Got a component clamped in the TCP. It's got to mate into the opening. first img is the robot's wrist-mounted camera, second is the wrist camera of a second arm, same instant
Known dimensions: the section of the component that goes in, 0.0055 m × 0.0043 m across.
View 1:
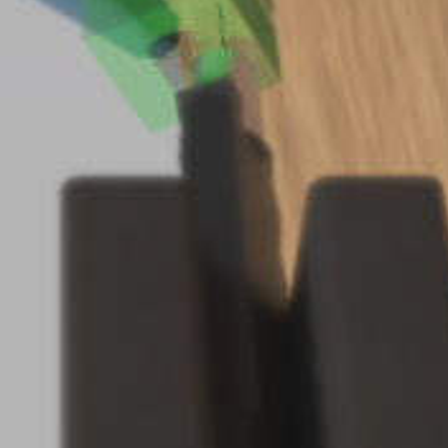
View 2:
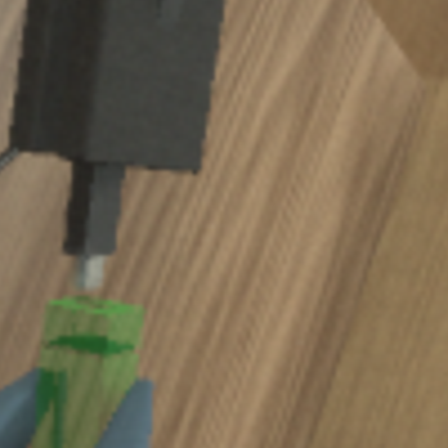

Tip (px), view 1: [220, 75]
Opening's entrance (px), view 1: [184, 61]
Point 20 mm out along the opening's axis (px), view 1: [199, 267]
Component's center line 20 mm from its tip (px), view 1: [238, 284]
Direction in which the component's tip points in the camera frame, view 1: [0.00, -0.78, 0.62]
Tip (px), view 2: [84, 286]
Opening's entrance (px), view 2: [95, 305]
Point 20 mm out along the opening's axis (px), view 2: [112, 172]
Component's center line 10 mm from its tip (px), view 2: [92, 221]
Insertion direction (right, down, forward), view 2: [-0.15, 0.95, 0.28]
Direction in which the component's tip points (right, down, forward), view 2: [-0.15, 0.95, 0.29]
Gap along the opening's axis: 2 mm
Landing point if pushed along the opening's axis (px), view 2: [82, 301]
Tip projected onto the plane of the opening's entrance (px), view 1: [218, 53]

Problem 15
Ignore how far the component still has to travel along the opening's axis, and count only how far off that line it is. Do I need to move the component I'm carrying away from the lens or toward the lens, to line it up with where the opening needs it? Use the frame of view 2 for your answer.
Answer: I need to move it toward the lens.

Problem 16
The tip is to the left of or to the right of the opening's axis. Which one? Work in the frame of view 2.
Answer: Left

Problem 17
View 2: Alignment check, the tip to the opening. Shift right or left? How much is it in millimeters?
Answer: 2 mm right

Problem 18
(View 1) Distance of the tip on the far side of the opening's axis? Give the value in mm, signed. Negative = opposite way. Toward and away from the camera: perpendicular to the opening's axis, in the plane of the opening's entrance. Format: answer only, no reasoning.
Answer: 0
